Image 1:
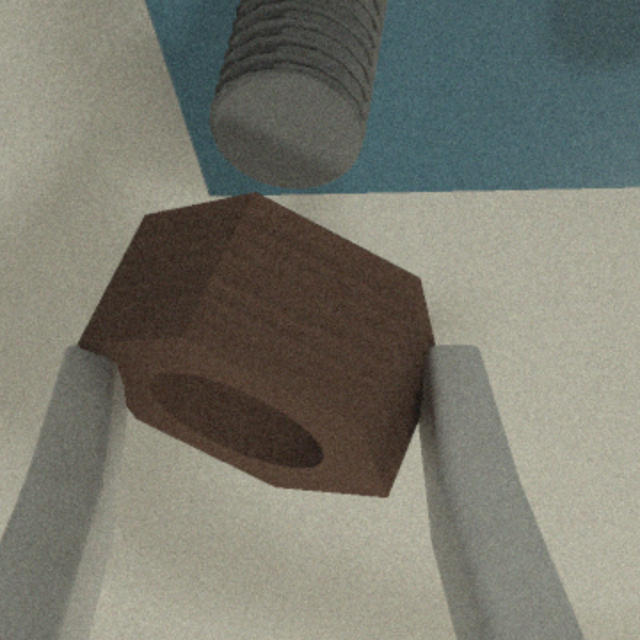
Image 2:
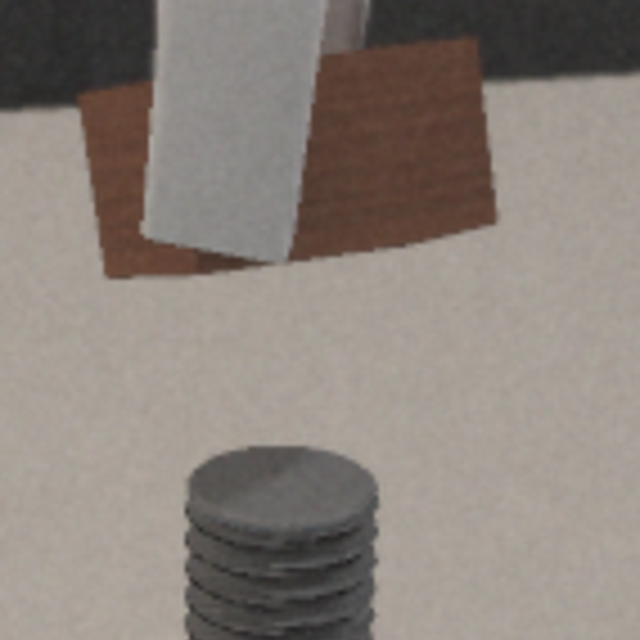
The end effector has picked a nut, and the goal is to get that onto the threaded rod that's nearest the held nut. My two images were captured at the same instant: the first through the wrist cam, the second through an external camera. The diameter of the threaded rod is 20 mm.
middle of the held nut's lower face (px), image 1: [296, 289]
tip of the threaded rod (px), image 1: [285, 136]
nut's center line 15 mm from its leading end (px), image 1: [242, 406]
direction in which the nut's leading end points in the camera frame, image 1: [0.39, -0.86, 0.32]
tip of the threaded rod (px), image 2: [282, 480]
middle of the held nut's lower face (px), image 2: [301, 252]
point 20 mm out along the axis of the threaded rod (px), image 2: [286, 290]
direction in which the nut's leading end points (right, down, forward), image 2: [0.14, 0.97, 0.20]
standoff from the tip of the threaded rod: 25.8 mm
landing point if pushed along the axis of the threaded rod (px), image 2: [295, 504]
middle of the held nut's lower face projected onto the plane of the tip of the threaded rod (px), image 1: [327, 128]
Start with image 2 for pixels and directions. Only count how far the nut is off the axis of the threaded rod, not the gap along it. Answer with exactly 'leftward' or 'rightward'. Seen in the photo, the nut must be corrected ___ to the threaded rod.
leftward
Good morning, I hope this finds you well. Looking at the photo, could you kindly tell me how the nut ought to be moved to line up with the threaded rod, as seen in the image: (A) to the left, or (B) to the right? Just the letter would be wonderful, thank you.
A
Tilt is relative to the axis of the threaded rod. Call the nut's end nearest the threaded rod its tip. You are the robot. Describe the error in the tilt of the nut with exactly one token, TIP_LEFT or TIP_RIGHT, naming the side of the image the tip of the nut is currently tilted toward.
TIP_RIGHT
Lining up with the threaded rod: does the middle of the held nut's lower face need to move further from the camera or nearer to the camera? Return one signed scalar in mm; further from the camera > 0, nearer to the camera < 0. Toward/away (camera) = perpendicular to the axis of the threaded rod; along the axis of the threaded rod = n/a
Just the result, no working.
5.6
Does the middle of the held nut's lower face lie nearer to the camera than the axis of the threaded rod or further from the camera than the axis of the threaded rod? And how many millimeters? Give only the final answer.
nearer, 5.6 mm
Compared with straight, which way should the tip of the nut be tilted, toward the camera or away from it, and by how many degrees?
Away from the camera, 16°
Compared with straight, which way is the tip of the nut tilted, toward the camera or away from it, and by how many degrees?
Toward the camera, 16°
